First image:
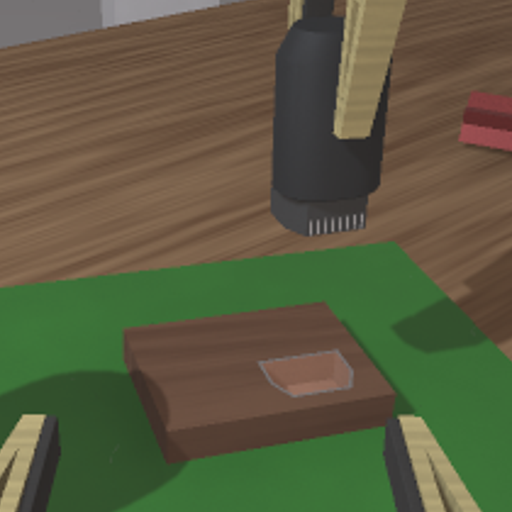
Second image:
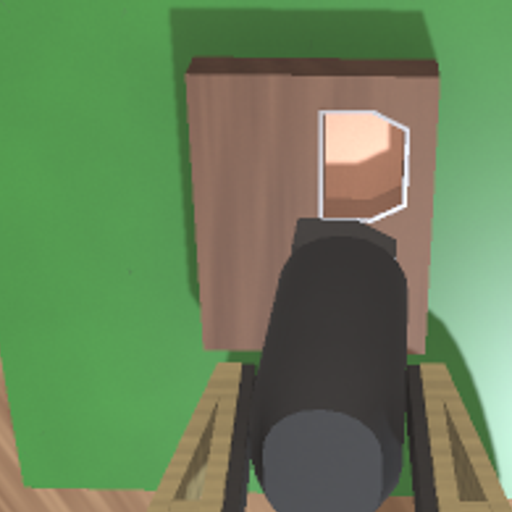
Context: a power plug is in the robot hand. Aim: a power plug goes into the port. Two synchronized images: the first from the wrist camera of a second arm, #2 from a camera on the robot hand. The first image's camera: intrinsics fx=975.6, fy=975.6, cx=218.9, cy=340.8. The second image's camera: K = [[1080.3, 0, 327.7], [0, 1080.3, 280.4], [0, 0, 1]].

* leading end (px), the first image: (323, 220)
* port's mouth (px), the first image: (310, 373)
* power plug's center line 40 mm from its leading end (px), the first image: (335, 47)
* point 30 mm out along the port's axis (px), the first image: (321, 271)
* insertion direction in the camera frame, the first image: [-0.04, 0.83, 0.55]
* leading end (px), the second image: (346, 279)
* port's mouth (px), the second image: (363, 167)
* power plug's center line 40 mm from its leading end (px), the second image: (325, 446)
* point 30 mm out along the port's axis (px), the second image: (362, 242)
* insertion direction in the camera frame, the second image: [0.03, -0.49, 0.87]
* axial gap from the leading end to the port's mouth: 0.0423 m
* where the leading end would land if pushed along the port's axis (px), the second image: (350, 167)
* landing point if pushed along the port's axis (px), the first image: (306, 368)
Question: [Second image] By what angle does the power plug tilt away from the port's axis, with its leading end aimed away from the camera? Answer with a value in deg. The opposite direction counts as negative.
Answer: -1
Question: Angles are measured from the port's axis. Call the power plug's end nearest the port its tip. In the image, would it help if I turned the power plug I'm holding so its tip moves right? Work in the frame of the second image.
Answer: No
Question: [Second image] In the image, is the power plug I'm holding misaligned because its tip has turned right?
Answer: Yes
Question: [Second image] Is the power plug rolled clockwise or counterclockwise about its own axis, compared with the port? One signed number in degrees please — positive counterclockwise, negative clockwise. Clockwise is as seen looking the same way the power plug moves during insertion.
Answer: 0
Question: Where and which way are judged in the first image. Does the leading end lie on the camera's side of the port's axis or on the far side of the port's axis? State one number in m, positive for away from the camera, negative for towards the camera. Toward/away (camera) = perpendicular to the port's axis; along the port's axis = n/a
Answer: 0.0022
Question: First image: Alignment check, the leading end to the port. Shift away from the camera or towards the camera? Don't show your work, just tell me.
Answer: towards
